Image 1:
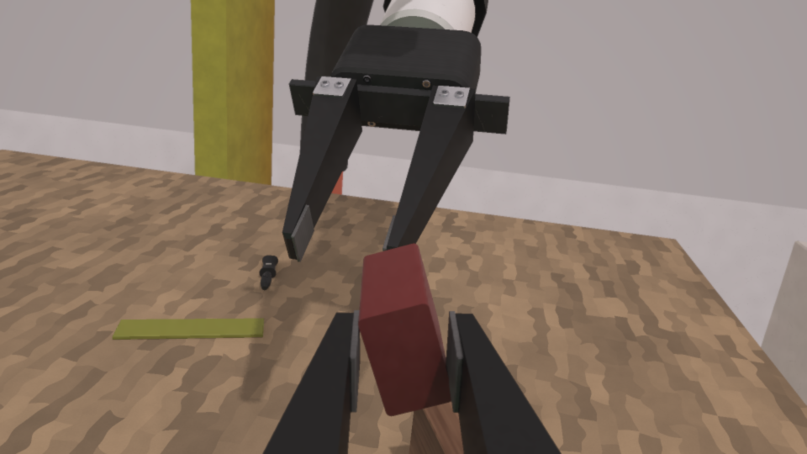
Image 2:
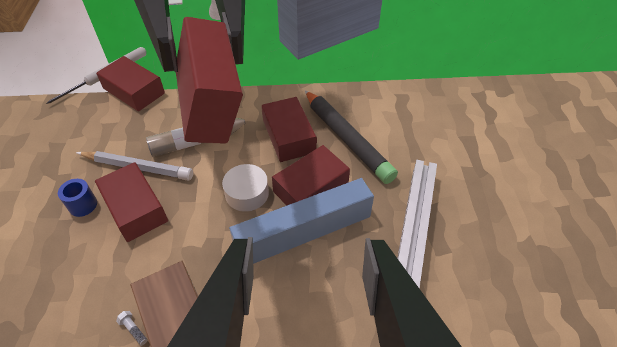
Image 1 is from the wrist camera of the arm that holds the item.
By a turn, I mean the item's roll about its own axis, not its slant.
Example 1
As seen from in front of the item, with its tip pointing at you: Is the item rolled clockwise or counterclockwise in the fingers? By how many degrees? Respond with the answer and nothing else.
Clockwise, 16 deg
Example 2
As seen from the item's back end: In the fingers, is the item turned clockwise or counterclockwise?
Counterclockwise
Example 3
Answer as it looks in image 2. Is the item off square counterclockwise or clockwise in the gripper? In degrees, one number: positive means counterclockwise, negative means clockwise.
-16
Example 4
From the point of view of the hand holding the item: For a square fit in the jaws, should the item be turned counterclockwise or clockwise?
Clockwise
